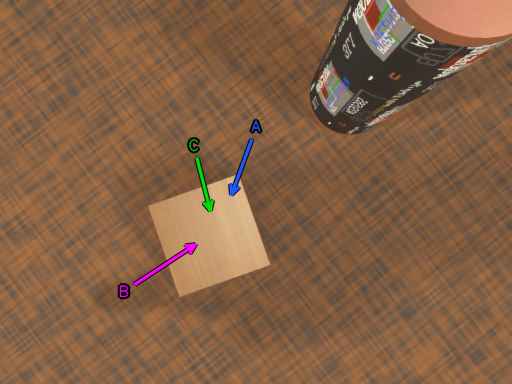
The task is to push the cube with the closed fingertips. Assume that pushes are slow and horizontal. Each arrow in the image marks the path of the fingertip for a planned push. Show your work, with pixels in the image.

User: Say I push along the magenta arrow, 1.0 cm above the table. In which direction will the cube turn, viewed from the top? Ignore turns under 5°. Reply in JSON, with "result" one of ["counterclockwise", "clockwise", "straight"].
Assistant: Center of mass: (215, 231)
Path: (135, 284) to (194, 244)
The line of the push goes through the center of mass.
That leaves almost no lever to turn it.
Answer: {"result": "straight"}
